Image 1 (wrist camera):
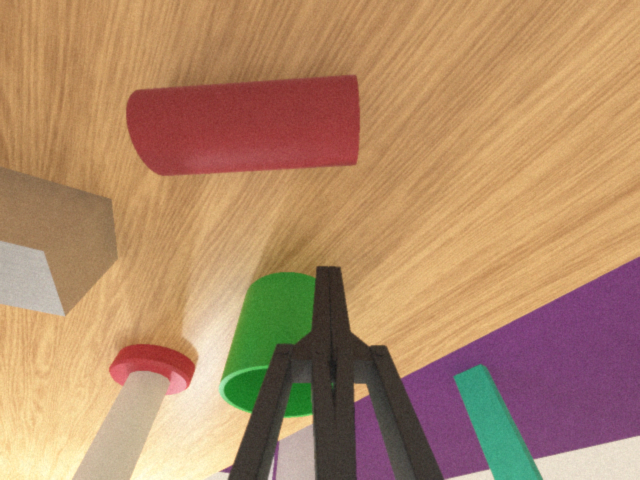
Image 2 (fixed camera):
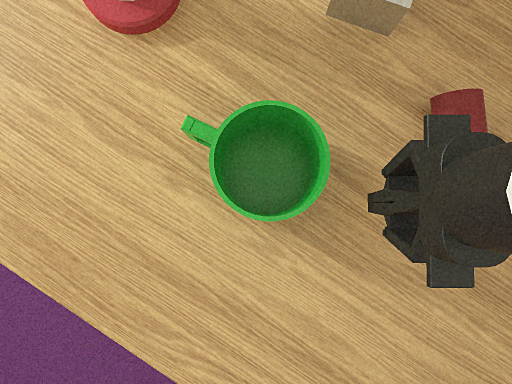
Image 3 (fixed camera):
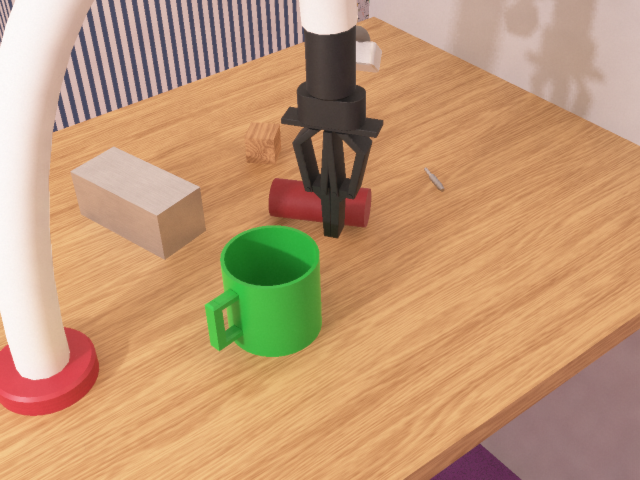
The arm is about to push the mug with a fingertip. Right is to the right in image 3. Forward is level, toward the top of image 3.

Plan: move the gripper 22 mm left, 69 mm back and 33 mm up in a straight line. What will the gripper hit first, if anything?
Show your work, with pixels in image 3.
Path of the gripper's tip: [334, 230] to [309, 249]
Height above the table: 50 mm to 83 mm
After 46 mm, a finger hits the mug at [308, 236].
Answer: The mug
